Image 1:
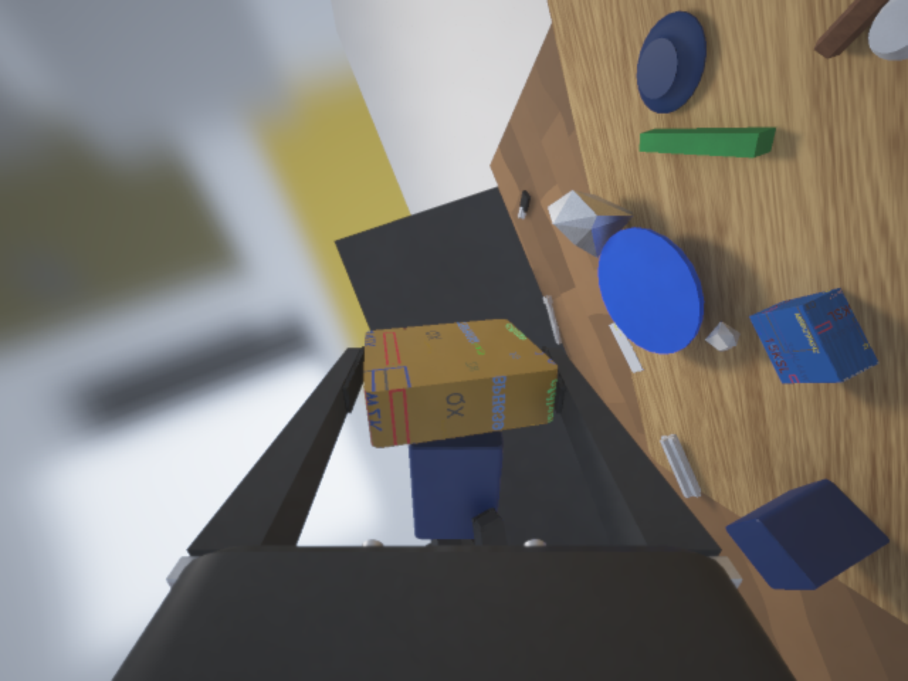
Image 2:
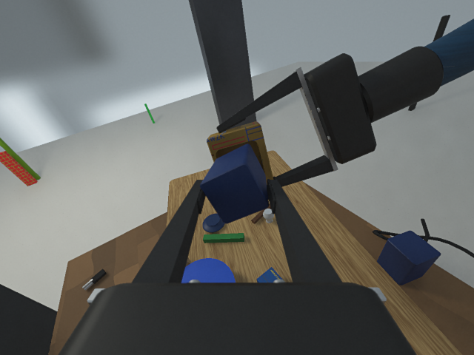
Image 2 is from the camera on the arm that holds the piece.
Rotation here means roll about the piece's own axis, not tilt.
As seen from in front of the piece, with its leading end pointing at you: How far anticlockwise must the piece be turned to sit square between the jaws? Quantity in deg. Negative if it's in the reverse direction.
+28
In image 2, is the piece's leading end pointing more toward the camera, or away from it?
away
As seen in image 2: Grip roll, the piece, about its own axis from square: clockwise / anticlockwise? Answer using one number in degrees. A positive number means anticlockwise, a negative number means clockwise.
+28
